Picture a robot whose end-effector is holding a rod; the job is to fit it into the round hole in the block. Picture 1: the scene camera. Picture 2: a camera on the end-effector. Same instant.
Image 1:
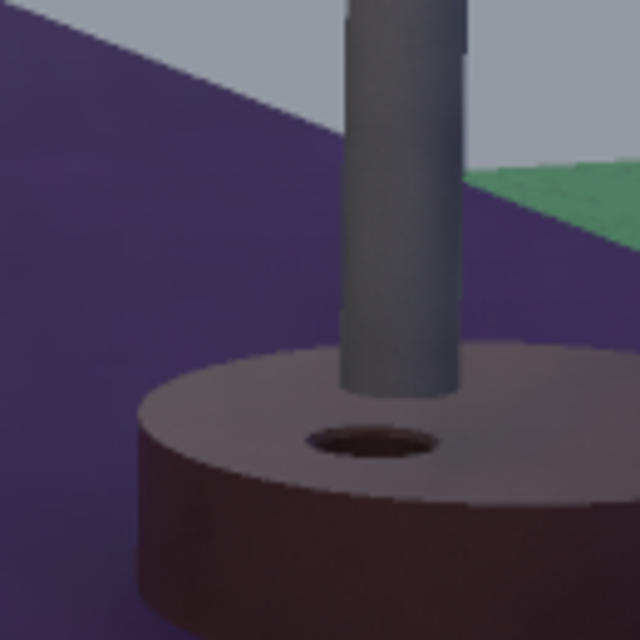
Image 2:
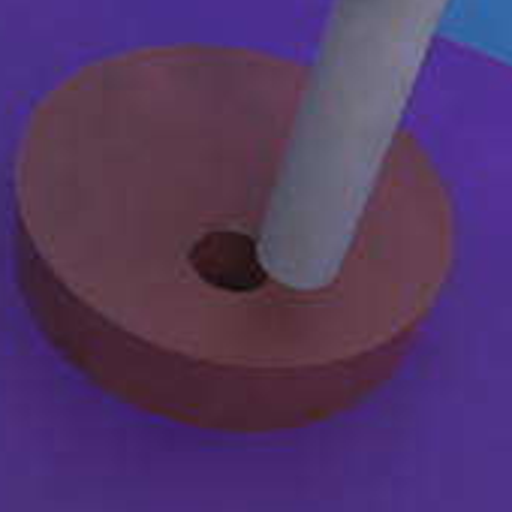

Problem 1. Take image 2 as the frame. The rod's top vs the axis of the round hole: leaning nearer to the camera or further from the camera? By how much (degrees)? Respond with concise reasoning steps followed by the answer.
If it were straight, the rod would be seen about 44° from end-on
It's seen about 44° from end-on
Its top leans 44 - 44 = 0°
So: 0°

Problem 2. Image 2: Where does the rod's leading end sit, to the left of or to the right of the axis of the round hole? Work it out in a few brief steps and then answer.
Tip at [298, 255], round hole at [232, 256]
Gap along the axis ≈ 10.3 mm
Pushed straight in, it lands at [285, 290]
Its miss has a component of 61.0 px to the right
Scale that way ≈ 5.22 px/mm
Offset = 61.0 / 5.22 = 11.7 mm
So: Right

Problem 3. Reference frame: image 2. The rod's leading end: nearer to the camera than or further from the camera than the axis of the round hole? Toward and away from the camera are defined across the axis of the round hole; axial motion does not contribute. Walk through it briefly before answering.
Image 2: tip at [298, 255], round hole at [232, 256]
Image 1: tip at [399, 386], round hole at [373, 441]
Let g be the gap along the axis, d the offset away from image 2's camera, and s the offset to the right in image 2
s ≈ 11.7 mm
In image 2 it looks 3.4 mm out along the axis: 0.67 g + 0.74 d - 0.04 s = 3.4
In image 1 it looks 7.2 mm out along the axis: 0.97 g + 0.13 d - 0.19 s = 7.2
Solving: g = 10.3 mm, d = -4.1 mm
So: Nearer

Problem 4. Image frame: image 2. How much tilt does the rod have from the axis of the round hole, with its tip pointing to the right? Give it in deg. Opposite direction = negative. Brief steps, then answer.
Tip at [298, 255]
50 mm back along its center line: [376, 35]
If it were straight, that would be at [376, 35]
The difference has a component of 0.0 px to the right
At about 6.7 px/mm, that's 0.0 / 6.7 = 0.0 mm
Its top leans asin(0.0 / 50) = 0° that way
So: 0

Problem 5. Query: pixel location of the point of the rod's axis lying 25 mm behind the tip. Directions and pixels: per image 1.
[403, 196]

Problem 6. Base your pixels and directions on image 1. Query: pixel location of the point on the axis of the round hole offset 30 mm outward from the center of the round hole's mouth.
[377, 218]

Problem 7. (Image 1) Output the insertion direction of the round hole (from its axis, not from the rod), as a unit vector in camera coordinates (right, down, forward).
[-0.01, 0.99, 0.12]

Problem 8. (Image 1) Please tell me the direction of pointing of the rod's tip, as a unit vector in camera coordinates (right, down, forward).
[-0.01, 0.99, 0.12]

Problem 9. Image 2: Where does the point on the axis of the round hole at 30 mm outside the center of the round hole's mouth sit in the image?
[264, 143]

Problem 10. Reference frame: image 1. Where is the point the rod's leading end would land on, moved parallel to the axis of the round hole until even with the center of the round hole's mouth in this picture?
[398, 463]

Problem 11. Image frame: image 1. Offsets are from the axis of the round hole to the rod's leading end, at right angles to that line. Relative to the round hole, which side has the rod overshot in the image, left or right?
Right

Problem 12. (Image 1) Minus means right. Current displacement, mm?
-3.3 mm
